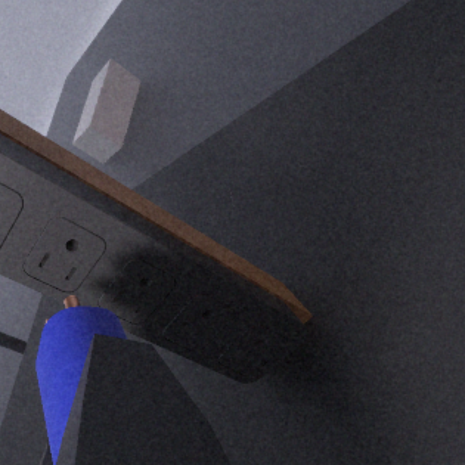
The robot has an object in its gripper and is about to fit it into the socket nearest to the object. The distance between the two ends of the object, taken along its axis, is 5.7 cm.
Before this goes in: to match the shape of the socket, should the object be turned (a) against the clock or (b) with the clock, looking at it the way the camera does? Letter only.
b

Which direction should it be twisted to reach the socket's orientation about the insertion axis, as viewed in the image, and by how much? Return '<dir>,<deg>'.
clockwise,21

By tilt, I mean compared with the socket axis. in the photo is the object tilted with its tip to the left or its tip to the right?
left

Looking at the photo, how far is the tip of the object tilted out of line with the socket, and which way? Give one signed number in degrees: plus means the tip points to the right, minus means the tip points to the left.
-4°

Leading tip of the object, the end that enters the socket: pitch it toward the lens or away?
Away

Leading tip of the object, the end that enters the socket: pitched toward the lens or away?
Toward the lens

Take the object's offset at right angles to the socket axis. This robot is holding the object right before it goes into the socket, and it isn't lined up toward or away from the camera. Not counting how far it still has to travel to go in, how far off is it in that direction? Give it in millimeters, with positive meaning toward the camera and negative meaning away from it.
-2 mm

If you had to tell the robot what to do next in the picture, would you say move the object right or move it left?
I'd say move it right.
